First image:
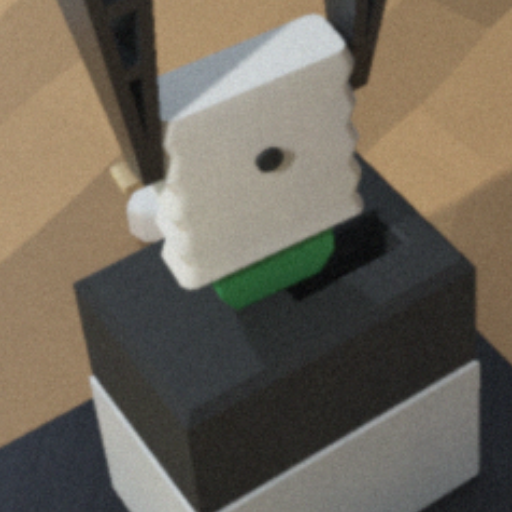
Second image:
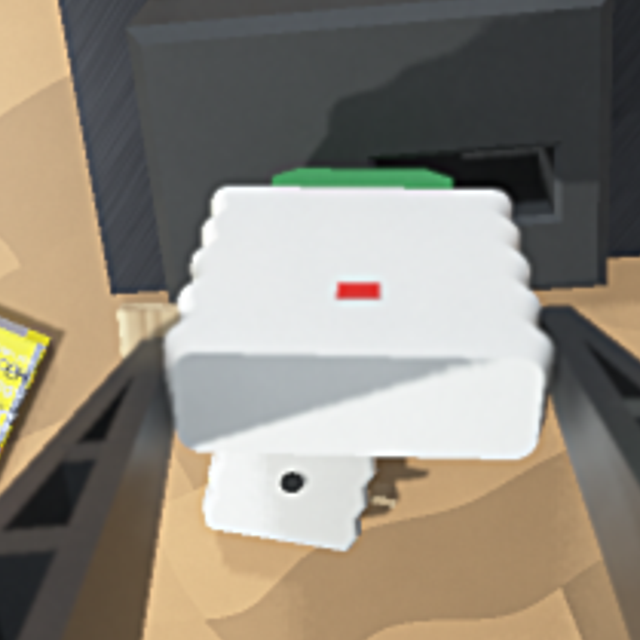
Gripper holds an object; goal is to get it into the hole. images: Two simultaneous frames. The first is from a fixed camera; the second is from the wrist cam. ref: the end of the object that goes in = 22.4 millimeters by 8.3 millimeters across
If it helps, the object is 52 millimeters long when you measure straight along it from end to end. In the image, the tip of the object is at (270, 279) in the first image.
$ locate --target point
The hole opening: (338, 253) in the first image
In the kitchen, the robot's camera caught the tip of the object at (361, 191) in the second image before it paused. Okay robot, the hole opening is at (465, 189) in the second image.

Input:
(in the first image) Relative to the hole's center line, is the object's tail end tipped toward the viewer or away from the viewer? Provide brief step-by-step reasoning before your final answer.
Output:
Tip at (270, 279)
50 mm back along its center line: (244, 77)
If it were straight, that would be at (248, 68)
The difference has a component of 7.5 px toward the viewer
At about 4.01 px/mm, that's 7.5 / 4.01 = 1.9 mm
Its tail end leans asin(1.9 / 50) = 2° that way, so its tip points away from the viewer
Answer: Toward
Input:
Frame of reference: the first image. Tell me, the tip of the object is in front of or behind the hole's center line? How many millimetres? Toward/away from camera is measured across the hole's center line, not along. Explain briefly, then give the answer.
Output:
The first image: tip at (270, 279), hole at (338, 253)
The second image: tip at (361, 191), hole at (465, 189)
Let g be the gap along the axis, d the offset away from the first image's camera, and s the offset to the right in the first image
s ≈ -12.6 mm
In the first image it looks -3.7 mm out along the axis: 0.69 g + 0.73 d + 0.02 s = -3.7
In the second image it looks -3.8 mm out along the axis: 0.36 g - 0.68 d + 0.64 s = -3.8
Solving: g = 1.0 mm, d = -5.7 mm
Answer: 5.7 mm in front
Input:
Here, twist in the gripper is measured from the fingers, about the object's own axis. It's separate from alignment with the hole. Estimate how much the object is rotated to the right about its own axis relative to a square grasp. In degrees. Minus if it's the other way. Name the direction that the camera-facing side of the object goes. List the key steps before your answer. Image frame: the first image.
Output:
Across its tip, its midline runs from (229, 298) to (311, 260)
Square in the fingers, that would run from (231, 301) to (309, 257)
So it's rolled about 5° to the left
Answer: -5
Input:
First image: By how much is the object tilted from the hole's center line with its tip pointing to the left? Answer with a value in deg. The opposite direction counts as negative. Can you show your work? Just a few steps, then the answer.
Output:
Tip at (270, 279)
50 mm back along its center line: (244, 77)
If it were straight, that would be at (248, 68)
The difference has a component of 4.6 px to the left
At about 6.19 px/mm, that's 4.6 / 6.19 = 0.7 mm
Its tail end leans asin(0.7 / 50) = 1° that way, so its tip points to the right
Answer: -1
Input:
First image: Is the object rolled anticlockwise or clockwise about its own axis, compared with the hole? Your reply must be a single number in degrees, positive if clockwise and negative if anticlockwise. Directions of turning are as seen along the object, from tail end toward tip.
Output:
5
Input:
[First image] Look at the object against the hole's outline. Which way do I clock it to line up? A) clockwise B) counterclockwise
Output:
B
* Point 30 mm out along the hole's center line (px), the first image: (330, 134)
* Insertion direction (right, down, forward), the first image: [0.02, 0.76, 0.65]
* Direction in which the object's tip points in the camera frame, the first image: [0.03, 0.73, 0.68]
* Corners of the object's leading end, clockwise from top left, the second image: (298, 168), (426, 170), (424, 214), (298, 212)
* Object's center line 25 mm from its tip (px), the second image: (359, 274)
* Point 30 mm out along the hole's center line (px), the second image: (494, 284)
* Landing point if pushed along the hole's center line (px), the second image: (361, 188)
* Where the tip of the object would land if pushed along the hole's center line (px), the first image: (271, 283)
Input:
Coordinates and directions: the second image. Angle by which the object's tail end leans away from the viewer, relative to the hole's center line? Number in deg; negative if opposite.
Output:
1
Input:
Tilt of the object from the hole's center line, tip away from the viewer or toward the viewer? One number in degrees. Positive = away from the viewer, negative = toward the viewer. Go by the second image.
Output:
-1
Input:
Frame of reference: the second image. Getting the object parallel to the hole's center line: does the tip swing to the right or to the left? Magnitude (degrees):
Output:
2 degrees left
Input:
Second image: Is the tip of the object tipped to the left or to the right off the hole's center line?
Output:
Right
